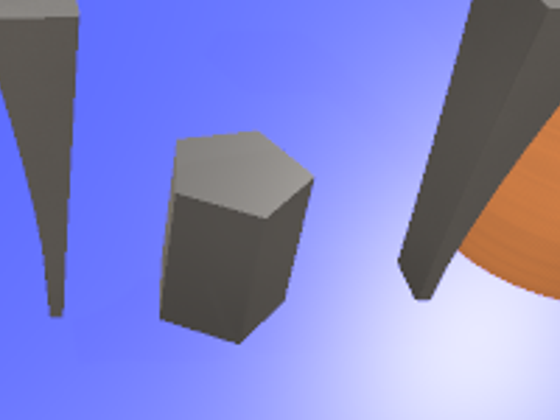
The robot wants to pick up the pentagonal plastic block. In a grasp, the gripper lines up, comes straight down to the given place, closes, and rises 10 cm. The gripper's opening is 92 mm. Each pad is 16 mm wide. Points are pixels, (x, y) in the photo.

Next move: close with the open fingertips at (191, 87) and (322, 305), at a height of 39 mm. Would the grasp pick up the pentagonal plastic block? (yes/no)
yes
